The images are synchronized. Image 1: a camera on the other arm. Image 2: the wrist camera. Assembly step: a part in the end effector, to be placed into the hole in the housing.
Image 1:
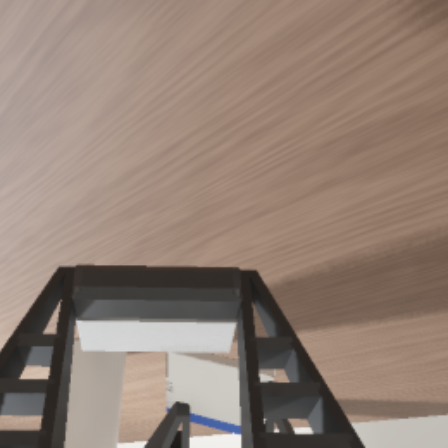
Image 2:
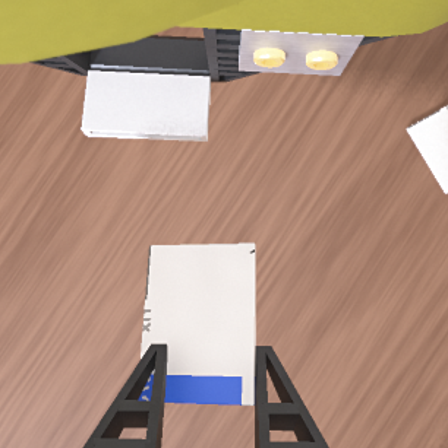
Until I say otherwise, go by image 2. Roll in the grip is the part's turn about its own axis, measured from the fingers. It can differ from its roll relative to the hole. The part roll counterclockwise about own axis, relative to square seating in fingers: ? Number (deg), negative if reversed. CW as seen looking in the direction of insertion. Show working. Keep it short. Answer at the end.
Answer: Across its leading end, its midline runs from (150, 246) to (255, 243)
Square in the fingers, that would run from (147, 243) to (256, 246)
So it's rolled about 14° counterclockwise
=> +14

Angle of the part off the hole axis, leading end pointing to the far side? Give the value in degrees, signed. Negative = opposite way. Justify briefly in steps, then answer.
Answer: Leading end at (202, 245)
30 mm back along its center line: (196, 392)
If it were straight, that would be at (194, 390)
The difference has a component of 3.7 px to the near side
At about 0.92 px/mm, that's 3.7 / 0.92 = 4.0 mm
Its tail end leans asin(4.0 / 30) = 8° that way, so its leading end points to the far side
=> +8

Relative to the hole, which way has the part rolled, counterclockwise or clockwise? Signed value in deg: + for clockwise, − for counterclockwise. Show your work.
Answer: Across its leading end, its midline runs from (150, 246) to (255, 243)
Matched to the hole, that would run from (147, 243) to (256, 246)
So it's rolled about 14° counterclockwise
=> -14
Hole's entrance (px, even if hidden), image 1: (156, 335)
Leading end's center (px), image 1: (220, 359)
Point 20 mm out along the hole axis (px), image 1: (156, 372)
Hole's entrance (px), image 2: (145, 135)
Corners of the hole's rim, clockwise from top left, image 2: (89, 131), (200, 136), (201, 139), (92, 134)
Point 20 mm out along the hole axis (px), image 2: (138, 224)
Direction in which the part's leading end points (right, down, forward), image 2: [0.02, -0.93, 0.38]
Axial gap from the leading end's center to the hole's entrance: 23.5 mm
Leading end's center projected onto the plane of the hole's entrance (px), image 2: (207, 142)
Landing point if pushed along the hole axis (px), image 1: (229, 315)
